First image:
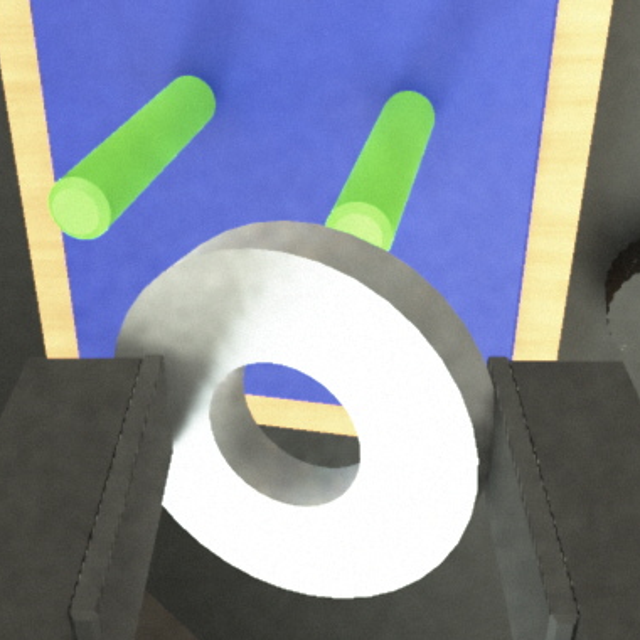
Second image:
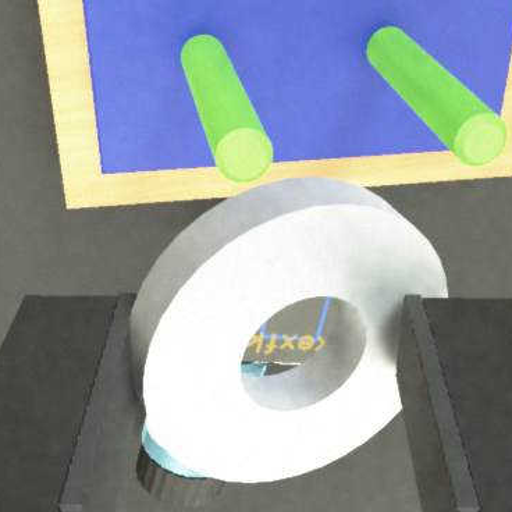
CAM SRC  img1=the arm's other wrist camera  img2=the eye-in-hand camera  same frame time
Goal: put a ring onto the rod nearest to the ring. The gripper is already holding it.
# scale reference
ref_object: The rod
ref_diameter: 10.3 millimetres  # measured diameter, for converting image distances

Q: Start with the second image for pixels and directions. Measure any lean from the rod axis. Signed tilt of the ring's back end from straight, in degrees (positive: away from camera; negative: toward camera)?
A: +5.0°
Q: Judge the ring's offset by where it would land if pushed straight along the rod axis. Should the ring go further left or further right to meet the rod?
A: right
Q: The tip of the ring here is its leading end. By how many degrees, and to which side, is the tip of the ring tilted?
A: 11.2° to the left
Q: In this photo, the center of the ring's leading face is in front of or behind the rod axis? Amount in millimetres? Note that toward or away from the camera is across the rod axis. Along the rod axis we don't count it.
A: Behind, 0.8 mm
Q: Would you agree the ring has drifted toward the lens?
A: No
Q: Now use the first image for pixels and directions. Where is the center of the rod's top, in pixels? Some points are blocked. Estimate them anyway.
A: (357, 238)
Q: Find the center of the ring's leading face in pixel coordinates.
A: (314, 400)
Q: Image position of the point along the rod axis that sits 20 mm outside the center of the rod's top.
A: (331, 298)
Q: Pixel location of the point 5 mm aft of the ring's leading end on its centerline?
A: (295, 423)
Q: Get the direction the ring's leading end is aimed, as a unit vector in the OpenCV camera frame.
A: [0.40, -0.48, 0.78]
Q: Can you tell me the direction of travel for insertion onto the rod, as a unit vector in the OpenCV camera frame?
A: [0.20, -0.53, 0.82]
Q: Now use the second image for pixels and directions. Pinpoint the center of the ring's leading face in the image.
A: (279, 322)
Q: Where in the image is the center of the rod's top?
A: (245, 159)
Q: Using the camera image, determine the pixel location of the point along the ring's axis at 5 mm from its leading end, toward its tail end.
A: (295, 343)
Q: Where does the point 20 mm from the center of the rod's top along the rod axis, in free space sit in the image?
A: (266, 210)
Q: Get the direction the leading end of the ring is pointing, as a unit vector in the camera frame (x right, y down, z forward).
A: [-0.39, -0.55, 0.74]
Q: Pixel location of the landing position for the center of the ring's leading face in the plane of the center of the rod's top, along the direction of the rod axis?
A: (225, 171)
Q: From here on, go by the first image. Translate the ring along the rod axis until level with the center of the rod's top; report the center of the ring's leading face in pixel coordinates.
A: (381, 227)
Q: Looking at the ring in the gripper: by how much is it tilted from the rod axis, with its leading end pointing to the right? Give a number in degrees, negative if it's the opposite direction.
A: 11.9
